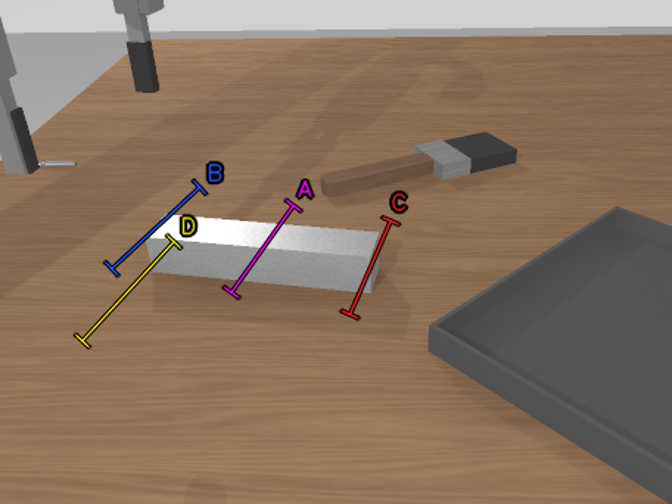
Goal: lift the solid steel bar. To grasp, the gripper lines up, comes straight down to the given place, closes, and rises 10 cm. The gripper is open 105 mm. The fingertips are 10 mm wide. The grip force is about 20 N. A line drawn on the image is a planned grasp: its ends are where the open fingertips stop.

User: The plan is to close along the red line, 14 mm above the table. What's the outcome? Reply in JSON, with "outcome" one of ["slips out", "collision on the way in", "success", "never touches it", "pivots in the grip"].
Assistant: {"outcome": "pivots in the grip"}
